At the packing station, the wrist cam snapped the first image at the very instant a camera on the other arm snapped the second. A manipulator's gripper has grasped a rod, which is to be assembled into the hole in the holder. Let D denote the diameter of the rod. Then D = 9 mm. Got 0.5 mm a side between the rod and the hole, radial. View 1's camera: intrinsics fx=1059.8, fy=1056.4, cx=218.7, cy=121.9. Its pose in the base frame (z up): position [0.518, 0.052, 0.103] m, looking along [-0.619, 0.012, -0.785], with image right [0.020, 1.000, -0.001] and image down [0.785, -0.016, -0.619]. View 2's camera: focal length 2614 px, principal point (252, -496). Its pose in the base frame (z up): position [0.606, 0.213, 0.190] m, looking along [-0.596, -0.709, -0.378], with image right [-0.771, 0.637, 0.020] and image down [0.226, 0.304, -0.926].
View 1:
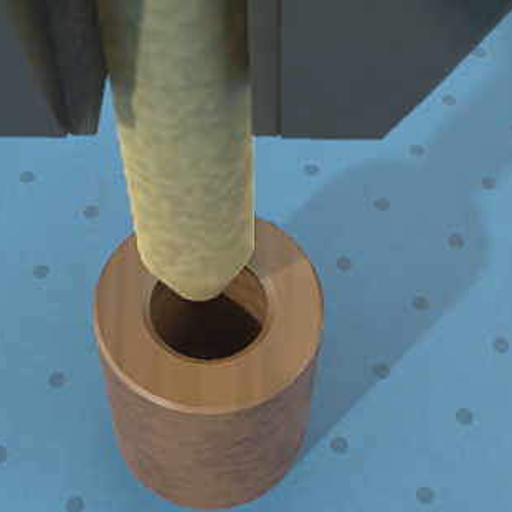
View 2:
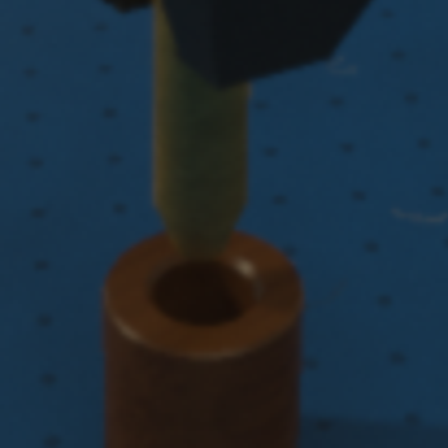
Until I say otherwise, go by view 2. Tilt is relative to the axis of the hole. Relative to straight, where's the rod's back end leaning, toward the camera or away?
It's leaning away from the camera.
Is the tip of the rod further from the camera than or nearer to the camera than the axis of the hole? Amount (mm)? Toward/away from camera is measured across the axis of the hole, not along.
further, 0.6 mm
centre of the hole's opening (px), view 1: (208, 301)
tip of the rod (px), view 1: (199, 274)
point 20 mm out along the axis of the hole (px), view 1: (206, 161)
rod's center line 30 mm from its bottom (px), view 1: (174, 10)
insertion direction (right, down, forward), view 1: [0.00, 0.62, 0.79]
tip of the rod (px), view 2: (200, 246)
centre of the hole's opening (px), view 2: (203, 287)
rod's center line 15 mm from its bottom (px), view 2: (201, 113)
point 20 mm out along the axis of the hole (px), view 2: (206, 115)
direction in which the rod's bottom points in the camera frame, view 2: [-0.01, 0.94, 0.35]
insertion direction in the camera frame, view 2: [-0.02, 0.93, 0.38]
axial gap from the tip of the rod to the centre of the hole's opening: 4.4 mm
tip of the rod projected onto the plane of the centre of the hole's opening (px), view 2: (199, 283)
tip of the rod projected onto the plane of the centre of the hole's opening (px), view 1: (200, 300)
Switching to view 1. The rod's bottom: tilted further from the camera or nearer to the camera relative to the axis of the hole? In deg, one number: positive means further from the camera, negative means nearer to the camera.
-1
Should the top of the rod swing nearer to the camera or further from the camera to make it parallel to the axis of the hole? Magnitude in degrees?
nearer, 1°
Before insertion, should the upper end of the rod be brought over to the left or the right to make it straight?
right
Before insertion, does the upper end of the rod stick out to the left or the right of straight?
left
